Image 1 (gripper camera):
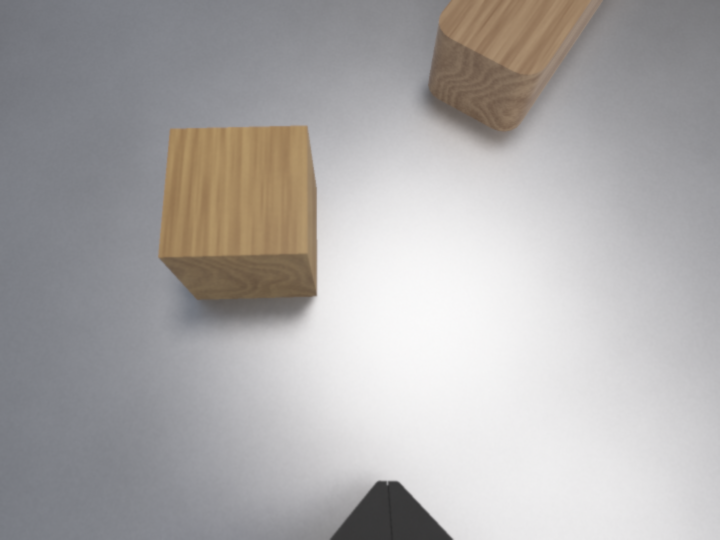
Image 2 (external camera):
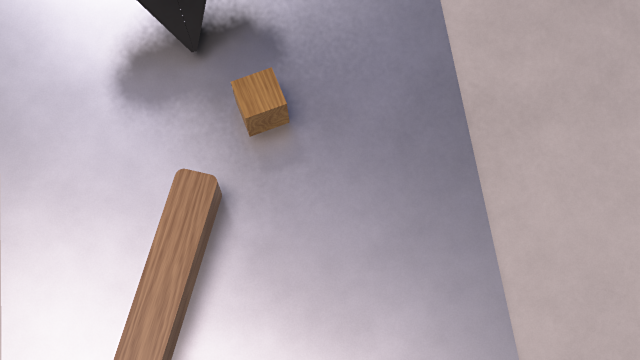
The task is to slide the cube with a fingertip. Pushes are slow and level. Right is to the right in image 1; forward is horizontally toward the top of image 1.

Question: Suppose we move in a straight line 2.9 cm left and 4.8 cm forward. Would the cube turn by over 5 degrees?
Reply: No
